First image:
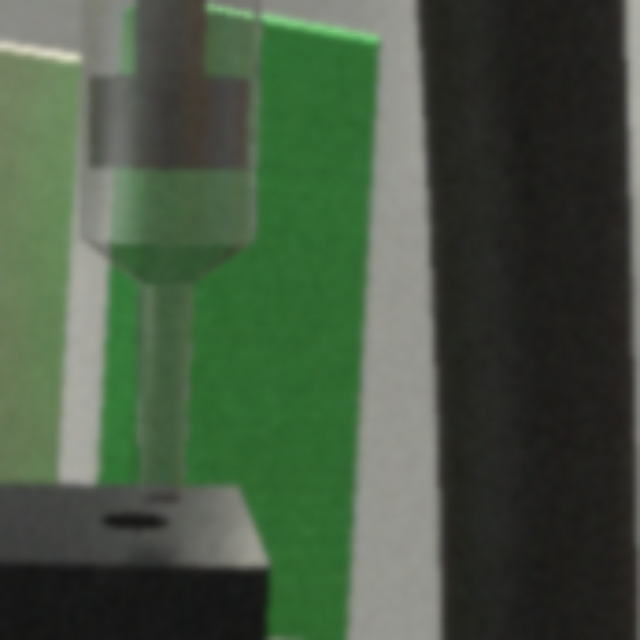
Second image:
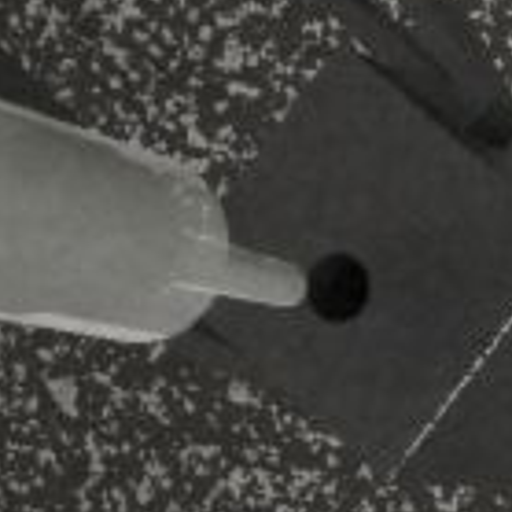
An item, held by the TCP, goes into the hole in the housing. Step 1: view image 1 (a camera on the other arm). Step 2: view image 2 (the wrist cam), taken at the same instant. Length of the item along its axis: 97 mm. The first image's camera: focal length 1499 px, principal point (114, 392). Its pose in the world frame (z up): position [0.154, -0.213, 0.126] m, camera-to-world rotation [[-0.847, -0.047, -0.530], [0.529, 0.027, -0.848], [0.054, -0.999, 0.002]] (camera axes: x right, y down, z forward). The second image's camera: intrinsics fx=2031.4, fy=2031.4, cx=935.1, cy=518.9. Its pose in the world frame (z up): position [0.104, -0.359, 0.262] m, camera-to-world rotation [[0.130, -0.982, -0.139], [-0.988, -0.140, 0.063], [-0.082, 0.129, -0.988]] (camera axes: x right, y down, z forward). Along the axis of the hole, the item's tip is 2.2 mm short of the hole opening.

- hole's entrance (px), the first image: (134, 521)
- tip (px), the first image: (161, 498)

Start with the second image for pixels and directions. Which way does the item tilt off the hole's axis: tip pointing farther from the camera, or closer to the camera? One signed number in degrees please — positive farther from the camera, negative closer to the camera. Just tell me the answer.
-1

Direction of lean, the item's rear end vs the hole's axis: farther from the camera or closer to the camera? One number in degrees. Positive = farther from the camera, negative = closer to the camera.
1
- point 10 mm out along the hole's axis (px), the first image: (137, 384)
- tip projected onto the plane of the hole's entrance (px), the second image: (302, 289)
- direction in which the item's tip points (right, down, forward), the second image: [0.19, 0.02, 0.98]
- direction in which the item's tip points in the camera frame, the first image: [-0.01, 0.98, 0.17]
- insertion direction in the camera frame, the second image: [0.18, 0.00, 0.98]

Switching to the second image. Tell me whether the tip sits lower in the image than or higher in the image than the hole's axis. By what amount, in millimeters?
1 mm lower

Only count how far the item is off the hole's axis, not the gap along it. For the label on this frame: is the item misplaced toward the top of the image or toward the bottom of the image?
Bottom
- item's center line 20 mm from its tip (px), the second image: (127, 244)
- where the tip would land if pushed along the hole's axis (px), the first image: (160, 529)

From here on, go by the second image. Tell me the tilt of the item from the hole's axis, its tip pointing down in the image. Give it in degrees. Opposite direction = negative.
1
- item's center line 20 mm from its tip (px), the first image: (167, 213)
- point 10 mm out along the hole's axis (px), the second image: (268, 271)

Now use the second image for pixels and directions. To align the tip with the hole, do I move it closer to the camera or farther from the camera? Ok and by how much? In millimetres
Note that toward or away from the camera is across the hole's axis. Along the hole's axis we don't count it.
3 mm closer
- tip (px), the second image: (287, 285)
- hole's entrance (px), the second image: (337, 287)

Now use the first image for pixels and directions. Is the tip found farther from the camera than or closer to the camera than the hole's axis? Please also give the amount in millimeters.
2 mm closer

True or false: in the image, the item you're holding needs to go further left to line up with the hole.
True

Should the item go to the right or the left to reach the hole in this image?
The left
